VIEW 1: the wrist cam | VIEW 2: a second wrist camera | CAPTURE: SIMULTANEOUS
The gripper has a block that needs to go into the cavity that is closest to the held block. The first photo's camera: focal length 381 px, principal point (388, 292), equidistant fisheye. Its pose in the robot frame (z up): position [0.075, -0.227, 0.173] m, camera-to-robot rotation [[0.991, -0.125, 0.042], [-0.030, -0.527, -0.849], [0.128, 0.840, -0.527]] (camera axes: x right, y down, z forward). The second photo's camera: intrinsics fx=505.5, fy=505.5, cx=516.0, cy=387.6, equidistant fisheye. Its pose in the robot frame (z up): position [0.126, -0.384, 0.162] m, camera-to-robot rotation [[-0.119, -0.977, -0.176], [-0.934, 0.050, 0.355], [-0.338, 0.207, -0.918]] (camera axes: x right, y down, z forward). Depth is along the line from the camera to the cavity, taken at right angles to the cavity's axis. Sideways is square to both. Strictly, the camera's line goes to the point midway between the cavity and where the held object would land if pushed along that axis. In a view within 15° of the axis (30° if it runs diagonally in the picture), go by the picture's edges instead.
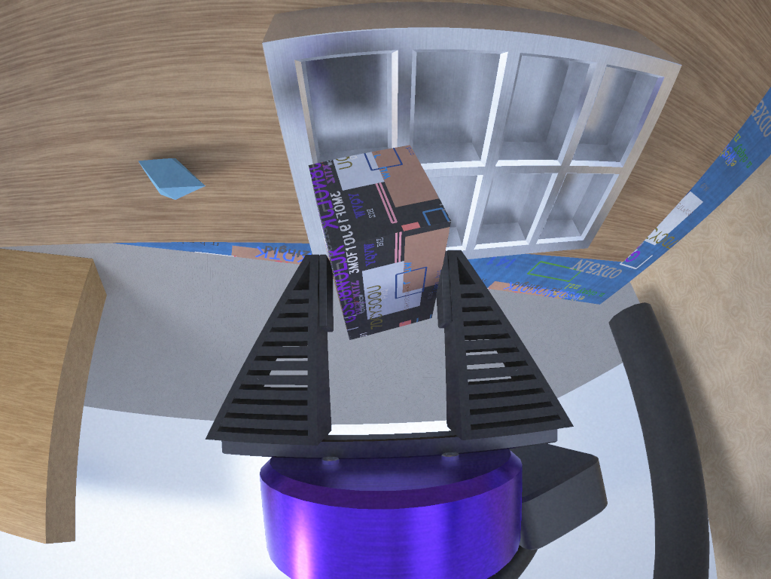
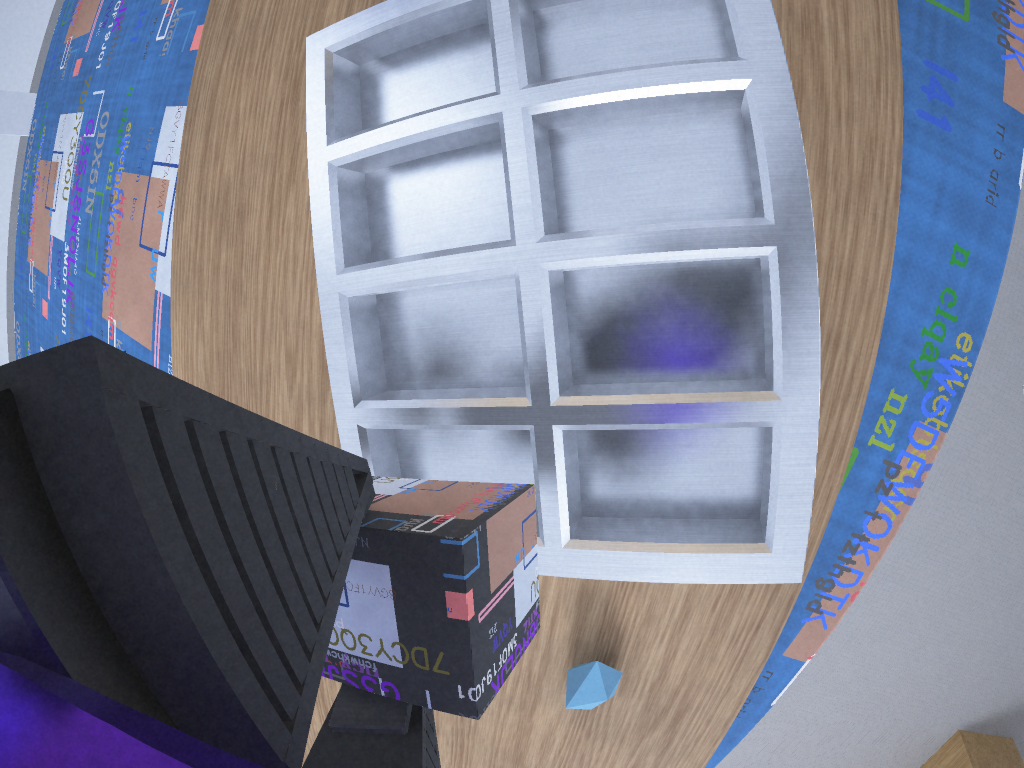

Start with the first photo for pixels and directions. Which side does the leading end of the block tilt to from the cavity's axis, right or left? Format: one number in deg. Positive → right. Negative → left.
-9

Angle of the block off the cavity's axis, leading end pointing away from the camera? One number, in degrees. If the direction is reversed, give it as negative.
-1

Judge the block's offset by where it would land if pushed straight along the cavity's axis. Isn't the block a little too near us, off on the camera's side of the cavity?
No

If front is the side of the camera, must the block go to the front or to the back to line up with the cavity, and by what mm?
To the front, 14.6 mm.

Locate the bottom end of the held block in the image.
(364, 213)

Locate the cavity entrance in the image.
(351, 120)

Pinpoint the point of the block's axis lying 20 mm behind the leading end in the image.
(379, 257)

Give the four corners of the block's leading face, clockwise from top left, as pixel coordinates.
(308, 165), (410, 144), (404, 249), (330, 267)

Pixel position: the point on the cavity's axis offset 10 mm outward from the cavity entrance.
(353, 133)

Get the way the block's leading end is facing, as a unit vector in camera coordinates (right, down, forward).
[-0.28, -0.82, 0.49]

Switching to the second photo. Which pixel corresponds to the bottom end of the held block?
(421, 547)

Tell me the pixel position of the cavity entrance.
(445, 484)

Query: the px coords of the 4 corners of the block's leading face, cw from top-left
(321, 472), (535, 484), (540, 626), (336, 591)

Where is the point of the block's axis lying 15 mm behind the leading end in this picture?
(384, 571)

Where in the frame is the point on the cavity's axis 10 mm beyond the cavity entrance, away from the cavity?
(428, 497)

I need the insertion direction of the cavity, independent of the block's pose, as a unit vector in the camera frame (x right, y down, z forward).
[0.34, -0.21, 0.92]

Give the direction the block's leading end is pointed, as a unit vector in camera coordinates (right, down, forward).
[0.33, -0.05, 0.94]

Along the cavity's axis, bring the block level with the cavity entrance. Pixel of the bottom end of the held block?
(489, 483)

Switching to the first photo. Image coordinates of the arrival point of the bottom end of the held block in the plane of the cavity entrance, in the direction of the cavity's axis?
(356, 148)

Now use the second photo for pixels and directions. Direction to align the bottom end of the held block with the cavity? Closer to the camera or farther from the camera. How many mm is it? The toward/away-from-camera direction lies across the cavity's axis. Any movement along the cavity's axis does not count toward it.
12.1 mm farther

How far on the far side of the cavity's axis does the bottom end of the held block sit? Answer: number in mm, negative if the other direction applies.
-12.1
